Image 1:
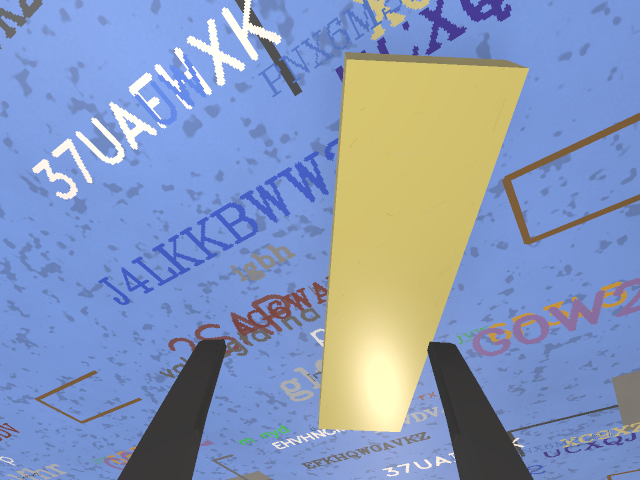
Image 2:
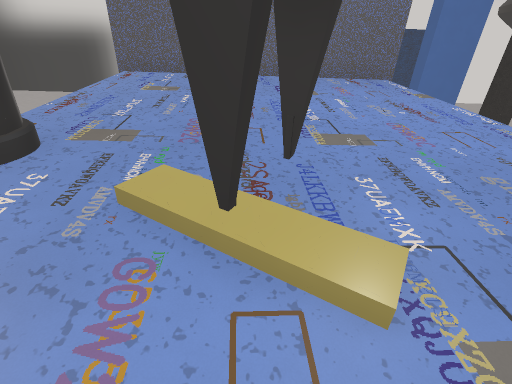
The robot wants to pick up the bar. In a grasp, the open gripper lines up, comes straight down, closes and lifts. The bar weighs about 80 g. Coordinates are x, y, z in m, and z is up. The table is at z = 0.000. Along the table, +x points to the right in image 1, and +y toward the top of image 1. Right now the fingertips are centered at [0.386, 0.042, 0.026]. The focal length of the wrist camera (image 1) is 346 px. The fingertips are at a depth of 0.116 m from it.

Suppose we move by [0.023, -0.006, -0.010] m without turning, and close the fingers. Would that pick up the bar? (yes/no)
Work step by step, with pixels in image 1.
Open fingertips: [297, 332] and [482, 335]
Their height above the table: 0.016 m
Way in: clear.
Between the pads: nothing. They close 0.004 m short of it.
Answer: no
